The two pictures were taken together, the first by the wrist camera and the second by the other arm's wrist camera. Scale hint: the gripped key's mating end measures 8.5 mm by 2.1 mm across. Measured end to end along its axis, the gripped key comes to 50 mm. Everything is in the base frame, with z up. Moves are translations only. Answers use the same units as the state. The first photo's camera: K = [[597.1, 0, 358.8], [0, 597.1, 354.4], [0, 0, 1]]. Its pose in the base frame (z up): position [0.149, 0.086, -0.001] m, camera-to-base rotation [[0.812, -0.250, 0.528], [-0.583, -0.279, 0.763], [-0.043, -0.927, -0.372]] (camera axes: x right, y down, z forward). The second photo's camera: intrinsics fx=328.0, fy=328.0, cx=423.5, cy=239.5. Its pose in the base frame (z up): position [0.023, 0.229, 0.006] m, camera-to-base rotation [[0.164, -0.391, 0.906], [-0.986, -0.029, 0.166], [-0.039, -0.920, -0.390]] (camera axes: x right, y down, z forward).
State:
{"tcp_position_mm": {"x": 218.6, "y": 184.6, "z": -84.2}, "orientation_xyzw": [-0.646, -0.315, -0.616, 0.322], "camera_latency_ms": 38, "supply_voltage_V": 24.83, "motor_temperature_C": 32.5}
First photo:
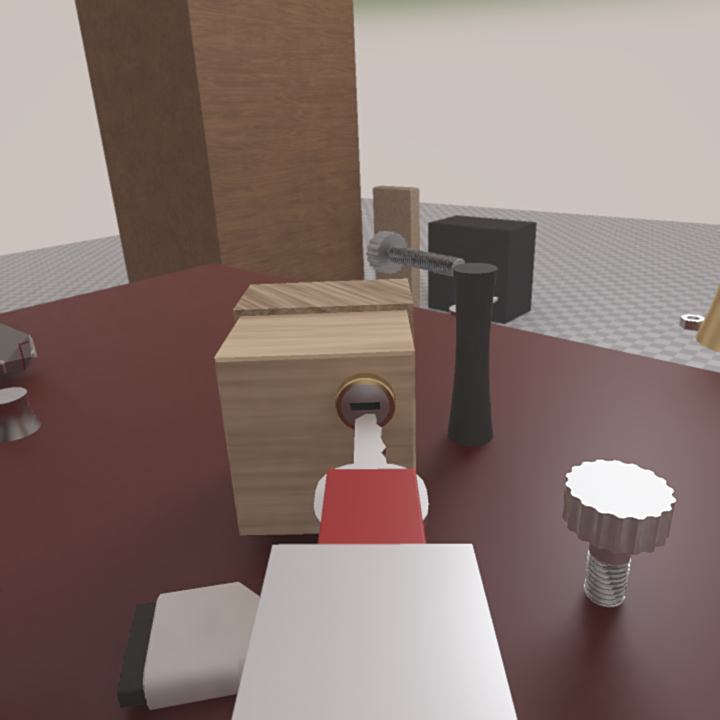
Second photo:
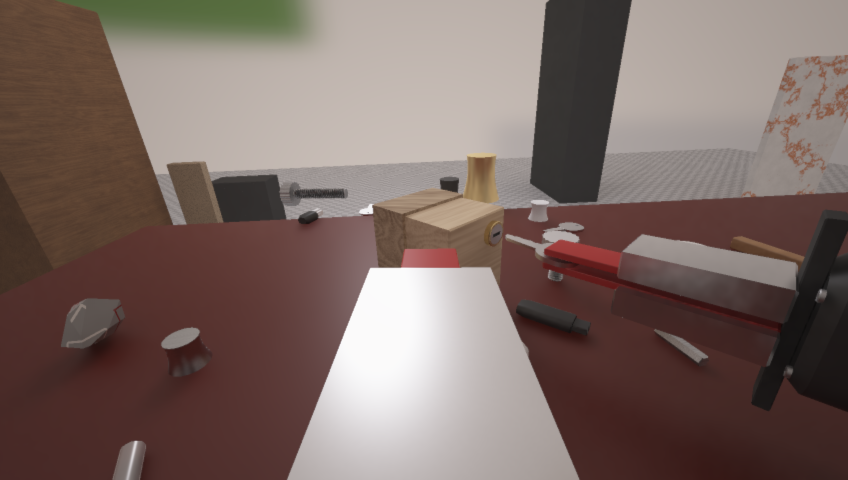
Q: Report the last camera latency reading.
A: 38 ms
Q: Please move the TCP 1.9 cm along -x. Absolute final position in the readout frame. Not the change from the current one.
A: {"x": 199.6, "y": 184.6, "z": -84.2}
